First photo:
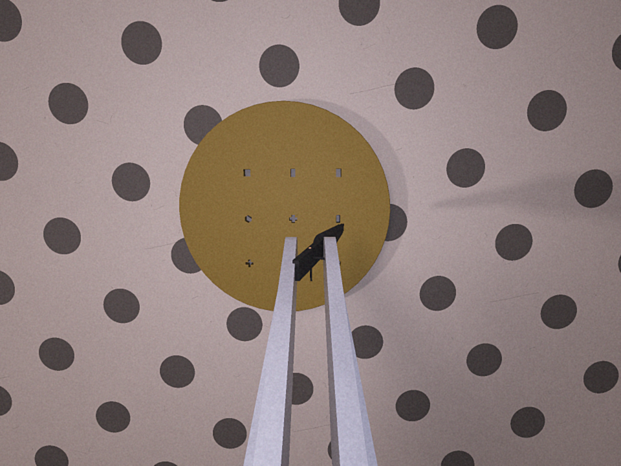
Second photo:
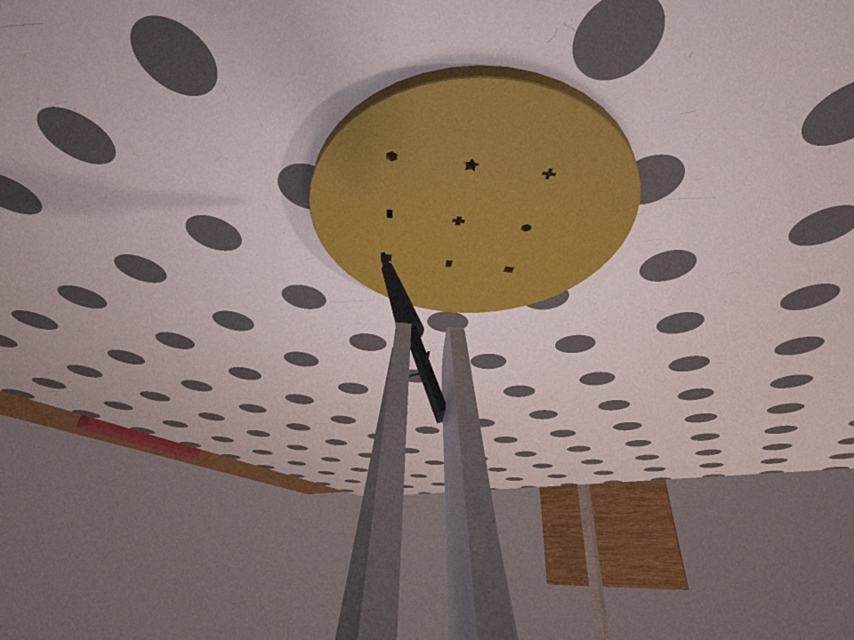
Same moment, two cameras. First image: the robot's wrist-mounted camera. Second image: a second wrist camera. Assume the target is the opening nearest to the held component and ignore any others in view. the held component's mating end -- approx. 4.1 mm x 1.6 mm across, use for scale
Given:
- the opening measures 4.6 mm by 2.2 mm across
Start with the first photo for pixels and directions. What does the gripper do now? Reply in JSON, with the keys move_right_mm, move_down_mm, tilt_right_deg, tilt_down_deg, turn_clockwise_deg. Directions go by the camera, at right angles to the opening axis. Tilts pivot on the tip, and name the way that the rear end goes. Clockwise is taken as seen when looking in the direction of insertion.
{"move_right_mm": -0.5, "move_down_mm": -2.0, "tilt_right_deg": 20, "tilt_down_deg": -7, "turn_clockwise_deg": 0}
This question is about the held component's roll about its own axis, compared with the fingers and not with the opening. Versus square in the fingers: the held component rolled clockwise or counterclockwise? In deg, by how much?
Can't tell exactly from this view: somewhere between 16 degrees clockwise and 17 degrees counterclockwise. I'd look again from closer, or from another side.
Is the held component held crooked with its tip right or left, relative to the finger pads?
right
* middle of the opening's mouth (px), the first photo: (338, 219)
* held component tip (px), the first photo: (342, 226)
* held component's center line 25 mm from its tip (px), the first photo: (329, 239)
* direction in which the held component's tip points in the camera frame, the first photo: [0.34, -0.26, 0.90]
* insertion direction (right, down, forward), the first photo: [0.00, -0.15, 0.99]
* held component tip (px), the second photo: (382, 256)
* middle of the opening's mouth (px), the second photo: (389, 213)
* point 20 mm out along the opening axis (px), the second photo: (384, 252)
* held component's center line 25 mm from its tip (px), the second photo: (401, 306)
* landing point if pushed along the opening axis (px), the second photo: (388, 210)
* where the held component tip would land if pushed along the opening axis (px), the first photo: (339, 222)
